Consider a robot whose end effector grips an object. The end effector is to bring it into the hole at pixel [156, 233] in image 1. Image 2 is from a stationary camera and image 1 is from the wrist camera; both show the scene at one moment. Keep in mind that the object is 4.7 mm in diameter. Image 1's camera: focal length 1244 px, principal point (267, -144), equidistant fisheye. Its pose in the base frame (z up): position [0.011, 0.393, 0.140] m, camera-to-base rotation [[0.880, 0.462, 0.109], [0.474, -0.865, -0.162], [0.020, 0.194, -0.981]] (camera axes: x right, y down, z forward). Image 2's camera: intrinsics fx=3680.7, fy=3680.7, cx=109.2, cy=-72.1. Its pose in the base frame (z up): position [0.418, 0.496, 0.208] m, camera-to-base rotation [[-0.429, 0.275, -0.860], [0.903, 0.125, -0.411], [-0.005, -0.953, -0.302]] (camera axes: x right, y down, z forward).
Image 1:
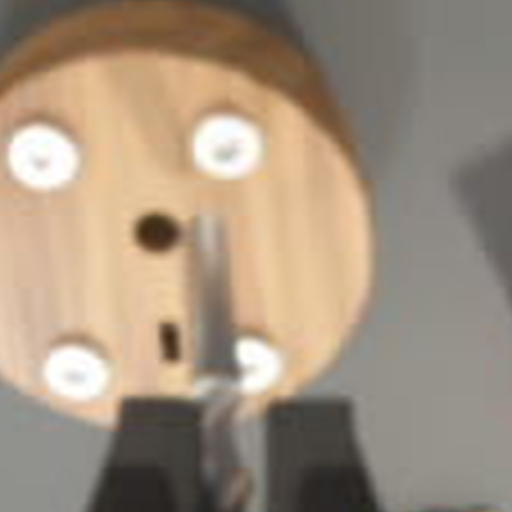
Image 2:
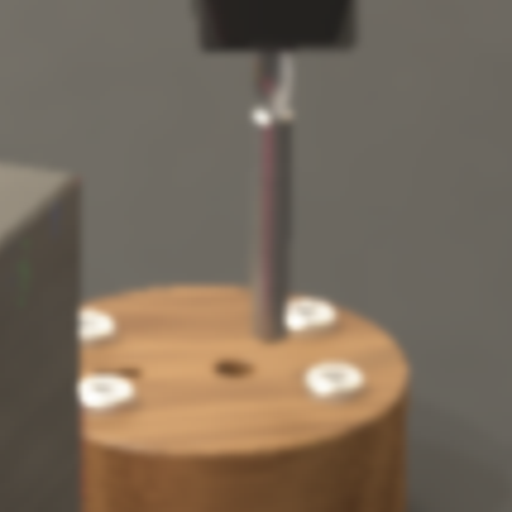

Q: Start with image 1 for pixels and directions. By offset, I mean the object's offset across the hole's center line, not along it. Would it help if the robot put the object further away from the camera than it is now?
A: Yes

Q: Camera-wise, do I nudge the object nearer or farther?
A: farther

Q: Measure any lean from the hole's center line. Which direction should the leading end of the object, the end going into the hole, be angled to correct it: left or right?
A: right

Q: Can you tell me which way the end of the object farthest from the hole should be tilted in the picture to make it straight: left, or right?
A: Left
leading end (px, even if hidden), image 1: (204, 231)
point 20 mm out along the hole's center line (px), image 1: (144, 331)
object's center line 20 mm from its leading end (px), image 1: (212, 336)
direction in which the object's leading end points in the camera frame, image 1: [-0.08, -0.20, 0.98]
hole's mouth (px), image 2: (235, 367)
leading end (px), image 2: (270, 337)
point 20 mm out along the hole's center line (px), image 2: (236, 217)
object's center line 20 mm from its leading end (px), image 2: (271, 188)
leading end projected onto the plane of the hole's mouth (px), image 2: (270, 385)
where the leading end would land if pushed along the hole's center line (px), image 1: (205, 203)
